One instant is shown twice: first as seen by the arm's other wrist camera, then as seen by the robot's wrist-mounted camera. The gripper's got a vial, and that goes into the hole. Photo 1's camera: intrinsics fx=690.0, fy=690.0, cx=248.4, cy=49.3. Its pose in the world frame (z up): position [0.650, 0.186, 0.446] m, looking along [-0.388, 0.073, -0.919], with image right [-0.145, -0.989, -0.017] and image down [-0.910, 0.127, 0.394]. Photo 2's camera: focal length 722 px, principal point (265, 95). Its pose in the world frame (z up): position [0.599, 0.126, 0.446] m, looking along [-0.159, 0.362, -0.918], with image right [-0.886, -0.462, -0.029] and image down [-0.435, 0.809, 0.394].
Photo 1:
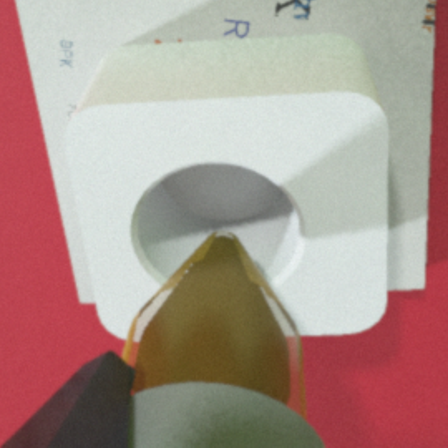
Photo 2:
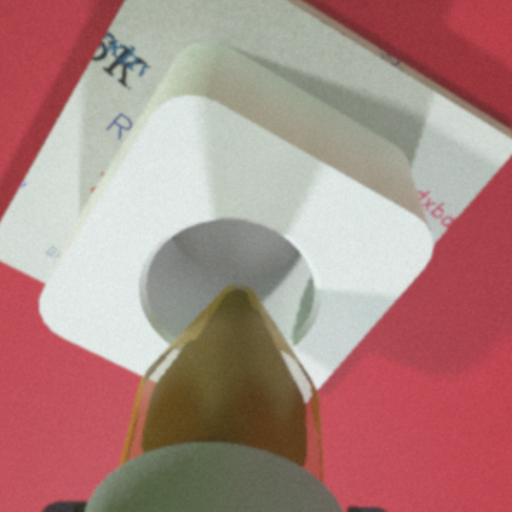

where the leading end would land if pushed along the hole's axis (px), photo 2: (238, 295)
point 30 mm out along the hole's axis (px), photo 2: (214, 431)
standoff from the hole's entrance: 1.1 mm
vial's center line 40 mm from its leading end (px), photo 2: (219, 503)
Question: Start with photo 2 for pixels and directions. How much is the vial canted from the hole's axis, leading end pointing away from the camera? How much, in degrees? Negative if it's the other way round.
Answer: 0
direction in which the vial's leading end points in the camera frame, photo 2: [0.03, -0.40, 0.92]
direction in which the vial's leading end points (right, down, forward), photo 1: [0.02, -0.40, 0.92]
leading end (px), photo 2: (238, 299)
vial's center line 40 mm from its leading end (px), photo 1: (206, 441)
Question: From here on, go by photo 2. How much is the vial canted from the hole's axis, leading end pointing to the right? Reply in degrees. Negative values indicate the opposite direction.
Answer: 0
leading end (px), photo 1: (222, 245)
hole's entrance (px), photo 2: (229, 295)
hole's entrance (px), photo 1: (217, 236)
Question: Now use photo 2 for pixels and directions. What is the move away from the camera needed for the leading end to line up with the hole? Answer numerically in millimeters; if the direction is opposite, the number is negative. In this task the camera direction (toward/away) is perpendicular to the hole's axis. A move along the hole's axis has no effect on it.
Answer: 0.2
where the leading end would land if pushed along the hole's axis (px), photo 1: (223, 241)
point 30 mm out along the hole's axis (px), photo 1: (206, 365)
